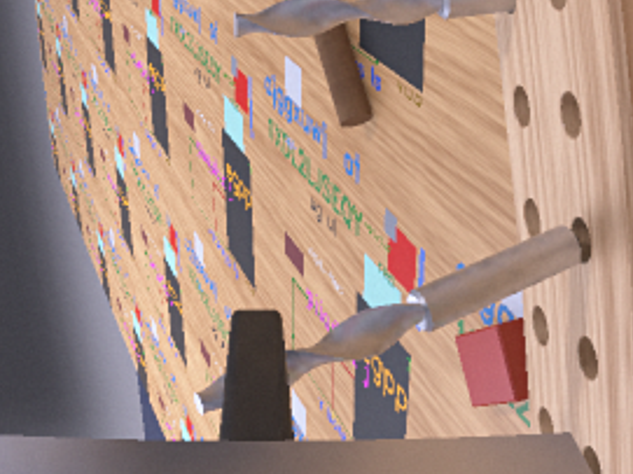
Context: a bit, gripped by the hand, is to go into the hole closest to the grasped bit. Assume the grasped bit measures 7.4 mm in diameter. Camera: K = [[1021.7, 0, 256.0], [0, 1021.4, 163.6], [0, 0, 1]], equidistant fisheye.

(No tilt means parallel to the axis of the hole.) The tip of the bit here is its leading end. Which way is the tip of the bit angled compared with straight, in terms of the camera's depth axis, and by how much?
Away from the camera, 7°
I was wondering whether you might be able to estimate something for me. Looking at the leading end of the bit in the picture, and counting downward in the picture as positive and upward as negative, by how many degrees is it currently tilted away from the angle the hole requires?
-12°
